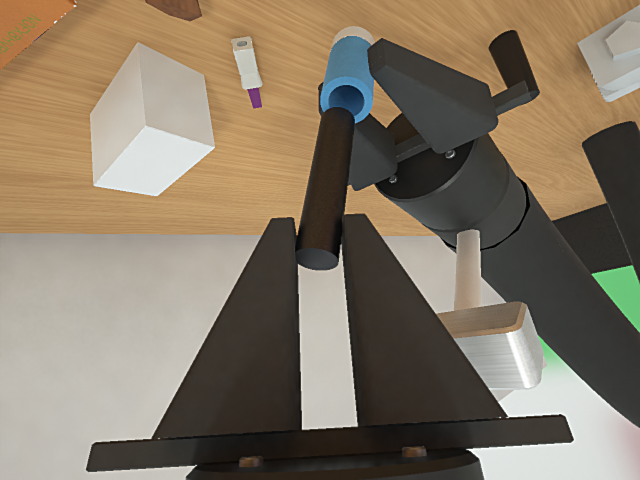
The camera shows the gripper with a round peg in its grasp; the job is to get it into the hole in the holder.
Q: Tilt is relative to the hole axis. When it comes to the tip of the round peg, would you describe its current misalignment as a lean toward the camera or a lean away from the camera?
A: Toward
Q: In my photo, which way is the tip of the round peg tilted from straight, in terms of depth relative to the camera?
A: Toward the camera
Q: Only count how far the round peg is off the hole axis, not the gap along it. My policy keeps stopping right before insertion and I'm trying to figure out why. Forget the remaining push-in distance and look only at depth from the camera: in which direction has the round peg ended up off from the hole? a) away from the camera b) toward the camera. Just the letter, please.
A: a
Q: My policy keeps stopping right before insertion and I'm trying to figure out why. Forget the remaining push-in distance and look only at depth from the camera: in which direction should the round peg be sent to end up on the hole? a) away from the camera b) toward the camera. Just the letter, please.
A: b
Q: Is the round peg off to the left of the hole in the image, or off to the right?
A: It's off to the left.
